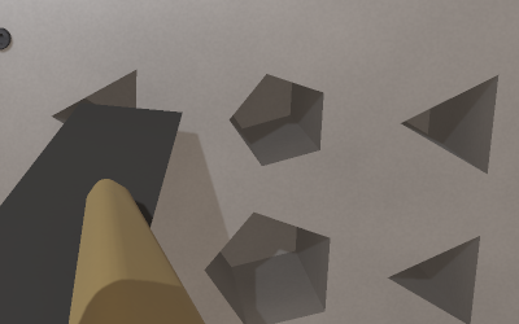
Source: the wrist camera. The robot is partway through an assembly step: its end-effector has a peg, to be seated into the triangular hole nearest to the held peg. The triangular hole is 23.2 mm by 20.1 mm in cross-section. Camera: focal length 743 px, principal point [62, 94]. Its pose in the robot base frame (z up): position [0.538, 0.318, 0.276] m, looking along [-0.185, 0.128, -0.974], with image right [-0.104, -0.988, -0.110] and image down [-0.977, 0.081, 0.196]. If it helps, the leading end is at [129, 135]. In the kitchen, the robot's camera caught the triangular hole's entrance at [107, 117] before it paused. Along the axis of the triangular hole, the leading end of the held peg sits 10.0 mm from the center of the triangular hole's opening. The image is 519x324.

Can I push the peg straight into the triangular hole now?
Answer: No. Tilt the peg's back end 7 degrees right and 4 degrees toward the top of the picture, pivoting on its leading end. Twist it 33 degrees counterclockwise, as seen from its back end. Move the peg 5.3 mm left and 1.7 mm toward the top of the picture. Then slide it straight in.
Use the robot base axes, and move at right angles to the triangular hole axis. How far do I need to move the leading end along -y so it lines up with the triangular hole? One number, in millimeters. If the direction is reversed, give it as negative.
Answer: -5.1
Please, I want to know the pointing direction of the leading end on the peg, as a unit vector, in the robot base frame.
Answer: [0.06, -0.13, -0.99]
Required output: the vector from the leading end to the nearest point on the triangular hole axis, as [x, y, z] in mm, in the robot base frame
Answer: [2.3, 5.1, 0.0]
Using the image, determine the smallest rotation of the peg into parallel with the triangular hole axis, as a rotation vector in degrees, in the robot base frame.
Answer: [7, 3, 0]
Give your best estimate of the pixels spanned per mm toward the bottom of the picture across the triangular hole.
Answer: 4.1
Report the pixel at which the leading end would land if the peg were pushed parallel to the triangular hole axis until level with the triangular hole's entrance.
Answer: [130, 125]
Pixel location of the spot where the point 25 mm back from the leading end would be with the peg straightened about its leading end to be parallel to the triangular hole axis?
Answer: [126, 168]
